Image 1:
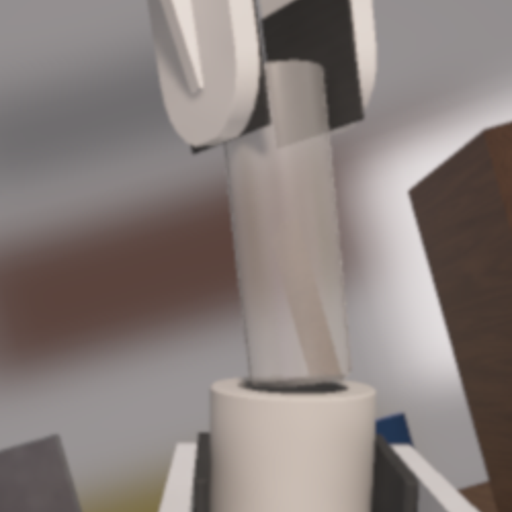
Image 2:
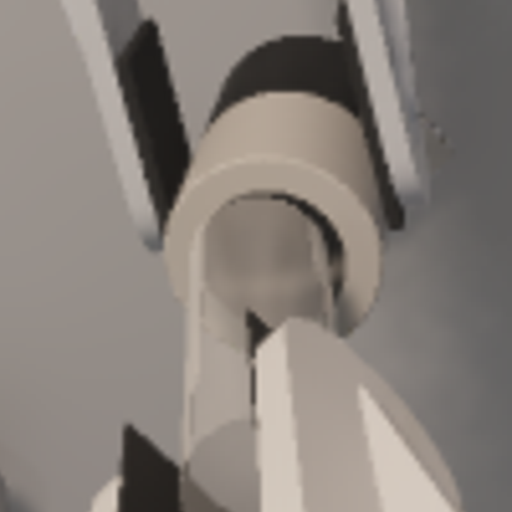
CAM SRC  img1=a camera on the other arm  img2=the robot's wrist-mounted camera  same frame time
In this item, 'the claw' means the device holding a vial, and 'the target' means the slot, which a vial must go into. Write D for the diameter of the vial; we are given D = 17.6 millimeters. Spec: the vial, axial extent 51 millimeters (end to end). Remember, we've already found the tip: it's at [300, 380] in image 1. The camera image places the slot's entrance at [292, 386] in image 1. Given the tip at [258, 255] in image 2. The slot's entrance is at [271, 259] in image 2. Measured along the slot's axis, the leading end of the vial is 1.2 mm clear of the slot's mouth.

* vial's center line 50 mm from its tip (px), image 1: [269, 81]
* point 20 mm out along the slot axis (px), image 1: [296, 269]
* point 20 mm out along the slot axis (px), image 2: [253, 335]
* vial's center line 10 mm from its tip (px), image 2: [260, 293]
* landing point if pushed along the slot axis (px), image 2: [259, 251]
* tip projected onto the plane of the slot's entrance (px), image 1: [300, 387]
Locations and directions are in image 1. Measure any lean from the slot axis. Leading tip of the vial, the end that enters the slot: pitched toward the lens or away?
Toward the lens
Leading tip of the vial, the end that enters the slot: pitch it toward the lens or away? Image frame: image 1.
Away
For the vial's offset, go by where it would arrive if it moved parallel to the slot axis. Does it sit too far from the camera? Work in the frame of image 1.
No.
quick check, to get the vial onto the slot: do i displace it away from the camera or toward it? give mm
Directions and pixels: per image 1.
away from the camera, 1.3 mm
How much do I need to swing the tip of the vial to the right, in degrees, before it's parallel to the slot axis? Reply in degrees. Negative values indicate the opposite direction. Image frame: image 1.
-7.6
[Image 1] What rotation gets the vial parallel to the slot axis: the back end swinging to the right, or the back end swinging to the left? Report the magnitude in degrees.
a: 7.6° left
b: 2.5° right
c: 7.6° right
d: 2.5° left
c
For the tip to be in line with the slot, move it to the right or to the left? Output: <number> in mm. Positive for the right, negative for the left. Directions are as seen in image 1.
-1.4
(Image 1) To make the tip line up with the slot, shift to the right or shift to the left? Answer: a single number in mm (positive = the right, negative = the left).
-1.4
